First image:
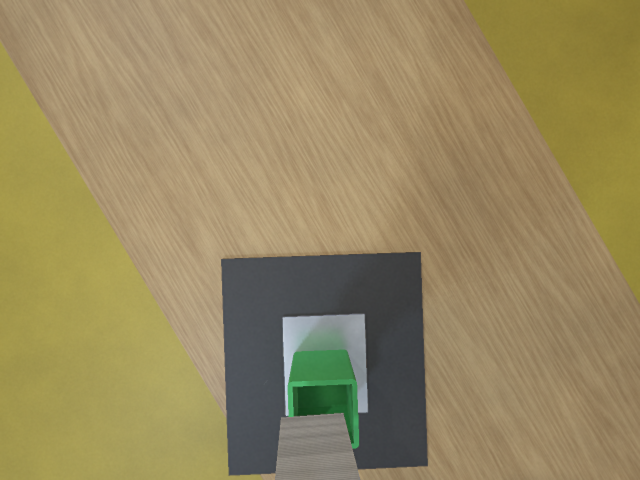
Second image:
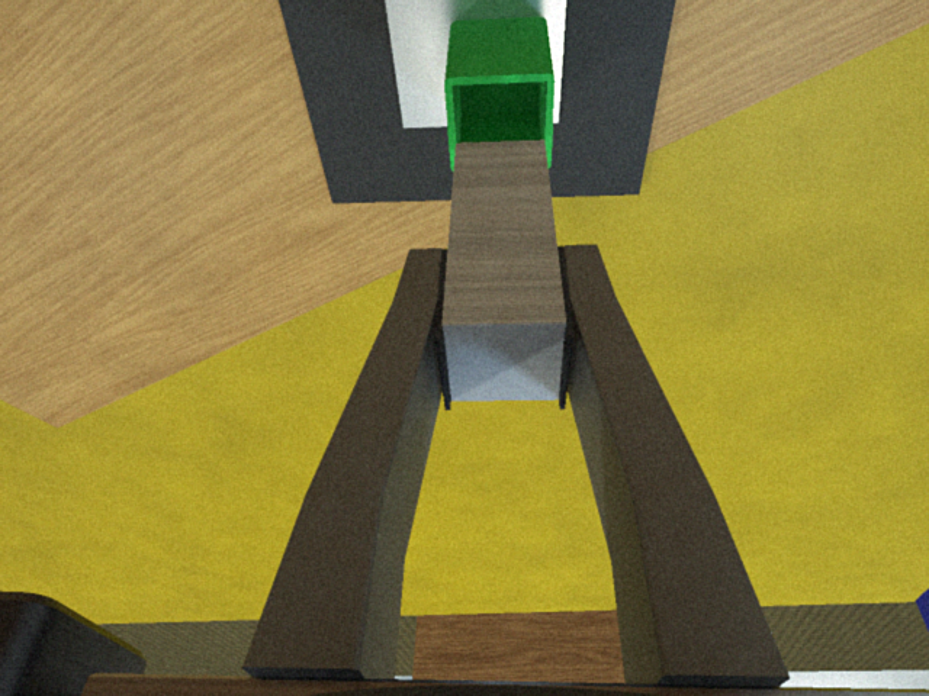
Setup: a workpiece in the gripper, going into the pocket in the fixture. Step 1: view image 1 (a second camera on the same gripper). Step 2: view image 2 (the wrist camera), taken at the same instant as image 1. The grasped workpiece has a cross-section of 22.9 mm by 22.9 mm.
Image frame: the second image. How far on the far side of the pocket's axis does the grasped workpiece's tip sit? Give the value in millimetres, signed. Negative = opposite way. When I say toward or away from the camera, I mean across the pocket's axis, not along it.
4.3
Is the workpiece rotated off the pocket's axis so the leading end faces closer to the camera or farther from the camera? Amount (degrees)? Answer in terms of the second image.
farther, 3 degrees
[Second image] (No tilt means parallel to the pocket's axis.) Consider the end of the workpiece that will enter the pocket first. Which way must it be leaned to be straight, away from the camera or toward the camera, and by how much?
Toward the camera, 3°
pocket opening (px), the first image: [323, 415]
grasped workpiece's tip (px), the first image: [313, 445]
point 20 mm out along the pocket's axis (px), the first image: [325, 446]
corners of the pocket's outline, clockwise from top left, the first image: [292, 386], [352, 384], [354, 443], [294, 446]
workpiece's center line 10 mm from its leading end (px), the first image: [314, 465]
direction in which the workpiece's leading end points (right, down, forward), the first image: [-0.07, 0.00, 1.00]
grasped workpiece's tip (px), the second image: [500, 180]
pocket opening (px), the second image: [500, 126]
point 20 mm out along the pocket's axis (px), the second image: [500, 167]
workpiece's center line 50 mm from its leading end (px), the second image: [503, 306]
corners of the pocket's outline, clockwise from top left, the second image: [451, 85], [547, 81], [543, 164], [458, 167]
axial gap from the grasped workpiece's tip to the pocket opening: 19.7 mm
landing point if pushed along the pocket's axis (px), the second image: [500, 140]
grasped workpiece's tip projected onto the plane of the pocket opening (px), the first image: [313, 415]
